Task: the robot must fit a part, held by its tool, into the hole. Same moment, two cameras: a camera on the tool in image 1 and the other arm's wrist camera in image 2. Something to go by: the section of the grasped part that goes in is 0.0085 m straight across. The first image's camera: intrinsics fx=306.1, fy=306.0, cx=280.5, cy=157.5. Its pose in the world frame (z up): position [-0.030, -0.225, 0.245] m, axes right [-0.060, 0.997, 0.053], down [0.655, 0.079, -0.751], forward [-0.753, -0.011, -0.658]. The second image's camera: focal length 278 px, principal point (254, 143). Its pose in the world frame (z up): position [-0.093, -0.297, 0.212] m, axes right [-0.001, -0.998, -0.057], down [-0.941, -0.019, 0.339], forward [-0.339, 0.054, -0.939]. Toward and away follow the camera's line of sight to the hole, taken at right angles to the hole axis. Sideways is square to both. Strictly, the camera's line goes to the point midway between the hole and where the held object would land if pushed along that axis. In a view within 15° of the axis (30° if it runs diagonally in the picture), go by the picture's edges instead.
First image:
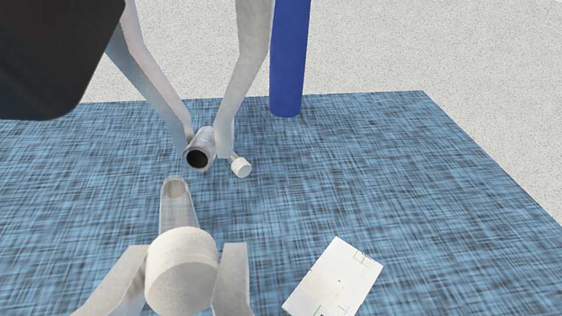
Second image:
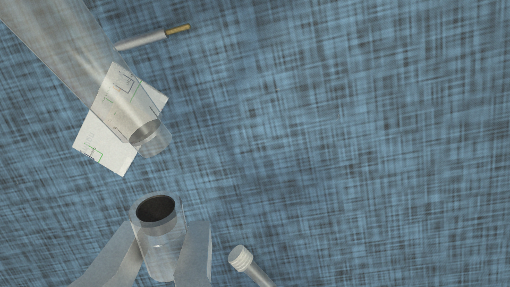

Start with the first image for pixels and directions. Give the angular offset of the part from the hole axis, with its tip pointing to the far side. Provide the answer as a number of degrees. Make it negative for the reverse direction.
+17.6
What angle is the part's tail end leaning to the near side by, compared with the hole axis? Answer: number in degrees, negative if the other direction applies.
+17.6
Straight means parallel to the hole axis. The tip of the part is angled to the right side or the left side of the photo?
It is angled to the left side.
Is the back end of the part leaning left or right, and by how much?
Right, 16.5°
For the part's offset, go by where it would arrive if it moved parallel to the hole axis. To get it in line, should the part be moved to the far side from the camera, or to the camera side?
To the camera side, 2.8 mm.
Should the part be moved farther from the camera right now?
No
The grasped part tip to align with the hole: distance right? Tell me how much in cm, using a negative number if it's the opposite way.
+0.31
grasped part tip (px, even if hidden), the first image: (174, 183)
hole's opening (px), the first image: (197, 159)
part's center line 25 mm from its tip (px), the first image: (177, 216)
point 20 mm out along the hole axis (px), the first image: (183, 183)
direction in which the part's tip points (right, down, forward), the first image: [-0.35, -0.38, 0.85]
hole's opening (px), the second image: (155, 207)
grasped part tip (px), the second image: (157, 145)
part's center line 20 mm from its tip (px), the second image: (97, 73)
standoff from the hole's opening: 1.97 cm
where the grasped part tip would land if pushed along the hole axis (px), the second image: (171, 206)
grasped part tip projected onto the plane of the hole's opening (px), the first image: (188, 160)
